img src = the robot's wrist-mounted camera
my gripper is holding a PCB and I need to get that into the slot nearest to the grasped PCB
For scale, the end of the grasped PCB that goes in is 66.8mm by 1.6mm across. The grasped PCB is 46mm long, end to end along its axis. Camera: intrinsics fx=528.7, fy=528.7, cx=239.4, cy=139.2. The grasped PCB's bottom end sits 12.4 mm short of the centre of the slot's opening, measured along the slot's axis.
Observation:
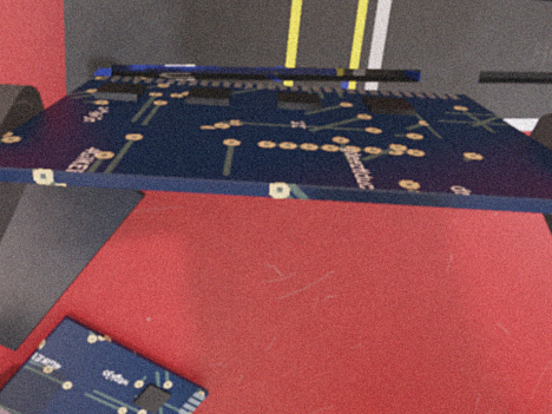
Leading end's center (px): [278, 88]
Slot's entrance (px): [279, 74]
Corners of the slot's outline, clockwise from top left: [112, 64], [420, 70], [418, 82], [112, 78]
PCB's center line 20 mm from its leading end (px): [282, 119]
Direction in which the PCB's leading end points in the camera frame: [0.04, -0.31, 0.95]
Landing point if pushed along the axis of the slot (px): [257, 74]
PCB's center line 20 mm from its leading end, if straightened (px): [326, 121]
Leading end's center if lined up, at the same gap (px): [303, 88]
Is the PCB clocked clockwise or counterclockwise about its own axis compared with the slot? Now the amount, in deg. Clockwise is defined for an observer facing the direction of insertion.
2 deg counterclockwise
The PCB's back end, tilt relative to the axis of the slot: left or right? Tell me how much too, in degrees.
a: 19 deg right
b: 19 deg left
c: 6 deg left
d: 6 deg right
b
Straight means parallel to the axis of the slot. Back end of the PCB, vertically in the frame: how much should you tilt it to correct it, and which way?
2°, down
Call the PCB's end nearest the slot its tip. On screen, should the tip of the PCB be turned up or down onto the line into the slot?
up
